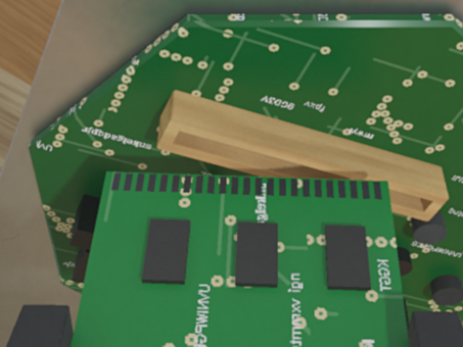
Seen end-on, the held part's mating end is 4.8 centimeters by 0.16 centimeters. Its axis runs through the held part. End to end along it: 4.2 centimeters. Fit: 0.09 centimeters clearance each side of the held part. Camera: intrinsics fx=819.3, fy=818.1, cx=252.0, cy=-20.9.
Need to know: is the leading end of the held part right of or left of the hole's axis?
Left
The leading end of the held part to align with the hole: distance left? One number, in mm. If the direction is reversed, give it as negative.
-11
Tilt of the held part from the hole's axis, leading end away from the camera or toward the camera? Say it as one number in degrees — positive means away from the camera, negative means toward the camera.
-1
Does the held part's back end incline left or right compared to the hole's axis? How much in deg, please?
Left, 2 degrees
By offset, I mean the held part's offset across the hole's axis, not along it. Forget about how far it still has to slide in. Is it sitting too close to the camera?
Yes
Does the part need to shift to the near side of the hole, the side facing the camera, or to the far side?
far
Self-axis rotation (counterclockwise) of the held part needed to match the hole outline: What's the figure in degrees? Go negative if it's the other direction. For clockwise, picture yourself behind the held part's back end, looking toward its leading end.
-22
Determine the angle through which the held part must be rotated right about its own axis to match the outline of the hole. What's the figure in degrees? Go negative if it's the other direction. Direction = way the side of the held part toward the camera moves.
22
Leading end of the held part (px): [247, 178]
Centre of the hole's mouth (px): [307, 173]
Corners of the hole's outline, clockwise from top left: [179, 130], [433, 201], [423, 212], [172, 143]
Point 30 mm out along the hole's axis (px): [318, 331]
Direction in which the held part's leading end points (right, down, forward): [0.03, -0.62, 0.78]
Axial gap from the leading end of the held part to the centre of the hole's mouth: 5 mm
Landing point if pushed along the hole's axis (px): [247, 156]
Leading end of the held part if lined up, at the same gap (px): [308, 195]
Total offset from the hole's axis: 12 mm
